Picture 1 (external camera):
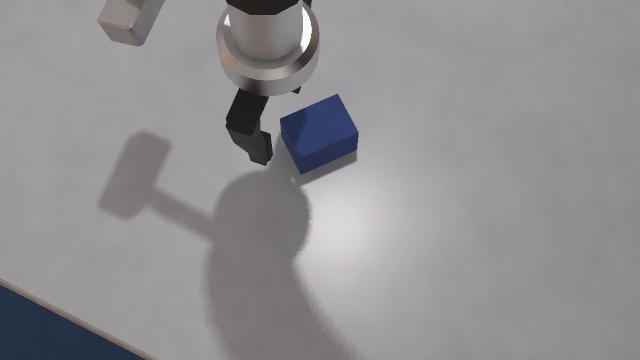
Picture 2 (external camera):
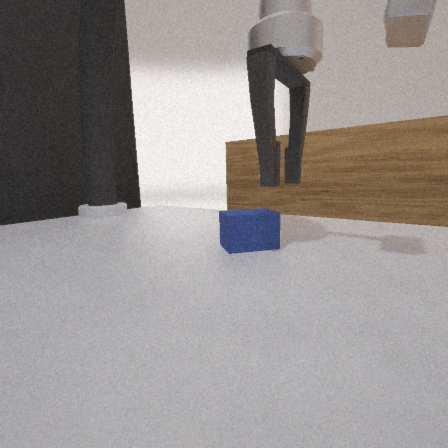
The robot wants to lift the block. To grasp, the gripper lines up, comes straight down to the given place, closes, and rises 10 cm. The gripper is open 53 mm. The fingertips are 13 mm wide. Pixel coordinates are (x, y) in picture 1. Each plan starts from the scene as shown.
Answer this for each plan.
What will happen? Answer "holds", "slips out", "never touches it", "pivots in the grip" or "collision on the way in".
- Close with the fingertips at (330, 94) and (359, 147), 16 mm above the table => holds
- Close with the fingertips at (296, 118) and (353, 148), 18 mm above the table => collision on the way in
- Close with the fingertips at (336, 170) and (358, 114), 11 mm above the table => slips out
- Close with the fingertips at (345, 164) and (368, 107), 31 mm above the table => slips out
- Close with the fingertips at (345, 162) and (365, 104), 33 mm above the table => slips out
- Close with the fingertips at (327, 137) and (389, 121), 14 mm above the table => collision on the way in
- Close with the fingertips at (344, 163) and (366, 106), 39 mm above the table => never touches it
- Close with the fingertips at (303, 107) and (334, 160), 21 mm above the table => holds
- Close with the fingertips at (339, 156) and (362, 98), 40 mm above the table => never touches it
